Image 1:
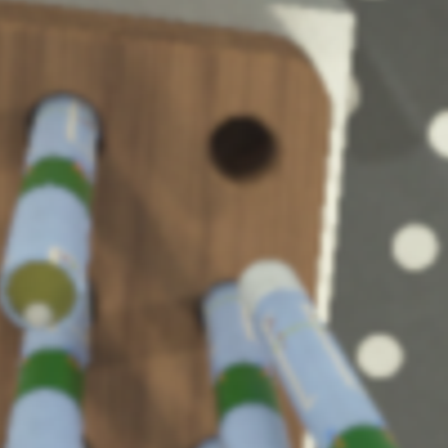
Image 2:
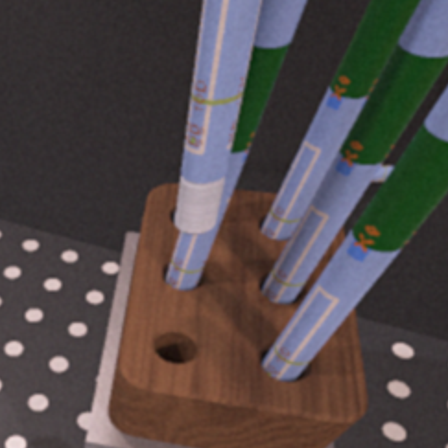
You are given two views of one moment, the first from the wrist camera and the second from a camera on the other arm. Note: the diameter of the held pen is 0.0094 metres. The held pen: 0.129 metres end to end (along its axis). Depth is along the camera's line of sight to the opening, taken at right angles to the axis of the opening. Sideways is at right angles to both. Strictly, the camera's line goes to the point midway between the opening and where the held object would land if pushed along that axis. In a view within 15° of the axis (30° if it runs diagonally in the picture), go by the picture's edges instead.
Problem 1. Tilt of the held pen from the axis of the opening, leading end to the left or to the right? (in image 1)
Left

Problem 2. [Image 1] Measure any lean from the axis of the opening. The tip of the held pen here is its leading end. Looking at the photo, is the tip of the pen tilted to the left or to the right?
To the left.

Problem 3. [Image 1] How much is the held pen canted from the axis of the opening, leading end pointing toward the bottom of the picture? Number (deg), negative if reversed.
-5

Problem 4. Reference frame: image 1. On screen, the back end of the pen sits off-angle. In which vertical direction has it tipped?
Down

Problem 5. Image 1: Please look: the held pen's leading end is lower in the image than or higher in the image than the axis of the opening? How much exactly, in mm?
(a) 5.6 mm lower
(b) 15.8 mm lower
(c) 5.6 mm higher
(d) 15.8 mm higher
b

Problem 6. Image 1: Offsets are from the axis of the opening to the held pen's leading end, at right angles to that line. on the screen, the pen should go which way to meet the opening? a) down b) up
b

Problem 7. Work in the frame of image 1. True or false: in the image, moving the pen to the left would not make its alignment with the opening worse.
True
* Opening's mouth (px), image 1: (242, 151)
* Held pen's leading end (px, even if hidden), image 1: (267, 287)
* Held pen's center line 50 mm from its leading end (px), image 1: (339, 416)
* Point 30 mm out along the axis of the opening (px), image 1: (253, 193)
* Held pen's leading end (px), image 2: (194, 225)
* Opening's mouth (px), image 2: (176, 345)
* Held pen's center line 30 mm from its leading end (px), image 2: (218, 82)
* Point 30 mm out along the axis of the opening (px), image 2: (211, 257)
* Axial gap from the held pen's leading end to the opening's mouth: 26.1 mm
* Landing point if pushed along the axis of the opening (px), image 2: (168, 303)
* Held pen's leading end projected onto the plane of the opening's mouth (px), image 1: (256, 245)

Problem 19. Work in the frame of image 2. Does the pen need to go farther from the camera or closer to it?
Closer to the camera, by 14.6 mm.

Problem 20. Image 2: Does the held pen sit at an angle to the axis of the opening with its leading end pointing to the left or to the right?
Right
